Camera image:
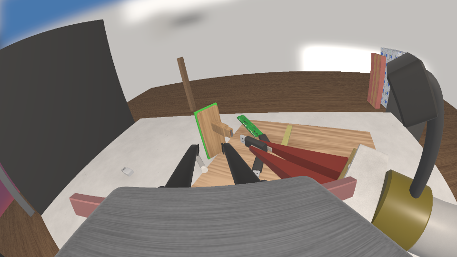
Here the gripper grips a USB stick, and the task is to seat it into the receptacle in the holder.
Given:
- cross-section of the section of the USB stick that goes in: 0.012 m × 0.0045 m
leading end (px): (241, 138)
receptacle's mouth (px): (231, 133)
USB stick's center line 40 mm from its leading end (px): (261, 147)
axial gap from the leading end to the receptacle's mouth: 23.1 mm
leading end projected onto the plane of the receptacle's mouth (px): (231, 133)
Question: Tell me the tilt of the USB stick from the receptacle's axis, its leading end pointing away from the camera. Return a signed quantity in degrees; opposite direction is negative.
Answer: 0
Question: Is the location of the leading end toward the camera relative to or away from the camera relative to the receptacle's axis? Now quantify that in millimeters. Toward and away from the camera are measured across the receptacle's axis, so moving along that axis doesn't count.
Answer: Unclear from this view: probably between 4.0 mm toward and 6.0 mm away. A closer look or another angle would help.
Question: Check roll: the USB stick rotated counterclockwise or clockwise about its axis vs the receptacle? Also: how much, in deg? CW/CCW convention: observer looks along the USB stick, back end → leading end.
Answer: Unclear from this view: somewhere between 32 degrees clockwise and 13 degrees counterclockwise. I'd look again from closer, or from another side.
